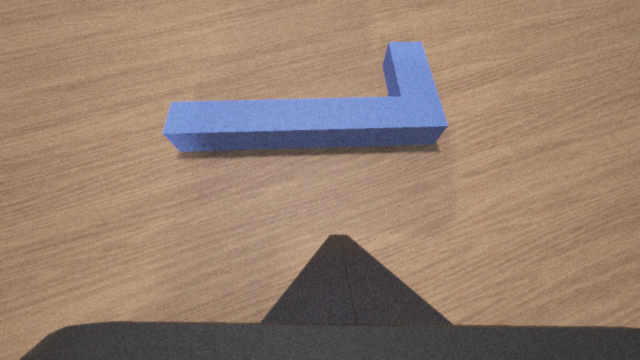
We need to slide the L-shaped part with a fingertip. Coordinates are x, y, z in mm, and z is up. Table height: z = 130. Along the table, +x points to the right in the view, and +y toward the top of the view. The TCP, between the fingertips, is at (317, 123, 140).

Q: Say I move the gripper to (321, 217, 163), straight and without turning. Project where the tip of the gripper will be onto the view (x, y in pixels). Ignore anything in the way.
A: (342, 71)

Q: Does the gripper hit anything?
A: No.
